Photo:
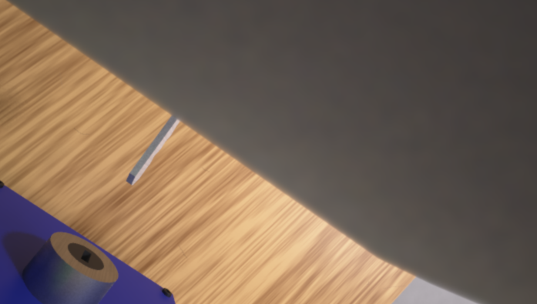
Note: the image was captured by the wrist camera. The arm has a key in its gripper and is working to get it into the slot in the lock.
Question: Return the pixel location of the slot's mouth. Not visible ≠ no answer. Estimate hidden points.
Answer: x=86, y=256

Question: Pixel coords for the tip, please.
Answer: x=129, y=183

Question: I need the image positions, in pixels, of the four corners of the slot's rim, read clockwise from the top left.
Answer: x=84, y=249, x=91, y=254, x=87, y=263, x=80, y=258

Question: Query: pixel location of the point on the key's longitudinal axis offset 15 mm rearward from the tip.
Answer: x=156, y=145

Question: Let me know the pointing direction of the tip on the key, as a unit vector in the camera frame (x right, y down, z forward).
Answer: [-0.57, 0.82, -0.11]

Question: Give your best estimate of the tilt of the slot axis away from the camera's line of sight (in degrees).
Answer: 69.8

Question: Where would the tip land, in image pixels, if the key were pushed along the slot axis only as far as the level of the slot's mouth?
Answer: x=72, y=253

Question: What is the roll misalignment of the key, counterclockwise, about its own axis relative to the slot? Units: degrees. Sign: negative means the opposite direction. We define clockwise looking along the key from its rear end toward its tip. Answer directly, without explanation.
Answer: -14.9

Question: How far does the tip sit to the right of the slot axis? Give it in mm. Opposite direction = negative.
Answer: -4.0

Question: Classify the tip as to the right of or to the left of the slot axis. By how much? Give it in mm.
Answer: 4.0 mm left

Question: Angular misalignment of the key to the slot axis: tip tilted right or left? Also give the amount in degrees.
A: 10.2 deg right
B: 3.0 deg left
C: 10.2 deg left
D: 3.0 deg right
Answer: D

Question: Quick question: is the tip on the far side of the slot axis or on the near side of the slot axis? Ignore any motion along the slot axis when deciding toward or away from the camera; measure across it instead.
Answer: Near side
